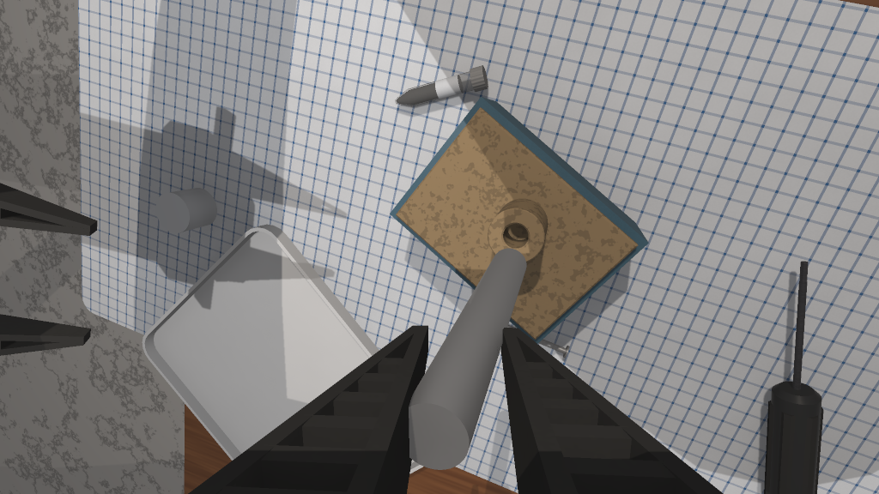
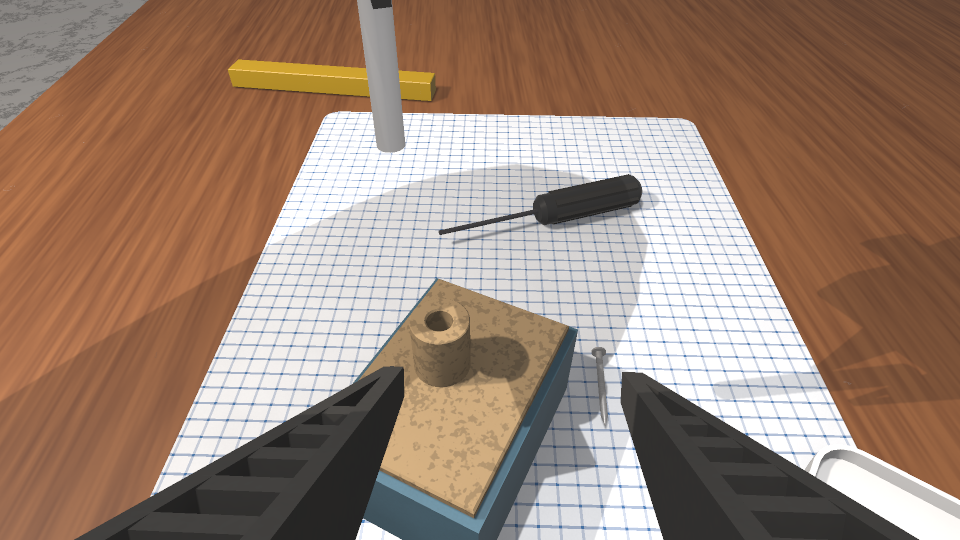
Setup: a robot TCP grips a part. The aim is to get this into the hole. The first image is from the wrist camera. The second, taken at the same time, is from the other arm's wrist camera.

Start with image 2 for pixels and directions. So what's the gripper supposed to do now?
Shift the part 1.10 cm to the right and 0.55 cm toward the viewer. Then guide it straight in.
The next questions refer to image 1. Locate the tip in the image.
[509, 264]
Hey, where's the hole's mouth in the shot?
[515, 236]
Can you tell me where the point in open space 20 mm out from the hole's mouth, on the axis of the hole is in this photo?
[509, 248]
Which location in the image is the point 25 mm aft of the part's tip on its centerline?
[493, 300]
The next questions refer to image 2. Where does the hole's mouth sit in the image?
[439, 319]
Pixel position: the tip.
[391, 145]
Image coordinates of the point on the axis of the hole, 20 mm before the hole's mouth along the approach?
[437, 282]
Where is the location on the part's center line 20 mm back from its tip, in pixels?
[383, 80]
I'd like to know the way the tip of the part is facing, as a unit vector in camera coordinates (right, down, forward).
[-0.01, 0.73, 0.69]
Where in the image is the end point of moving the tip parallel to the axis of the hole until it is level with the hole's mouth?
[410, 311]
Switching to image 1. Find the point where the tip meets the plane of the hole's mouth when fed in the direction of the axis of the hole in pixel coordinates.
[532, 212]
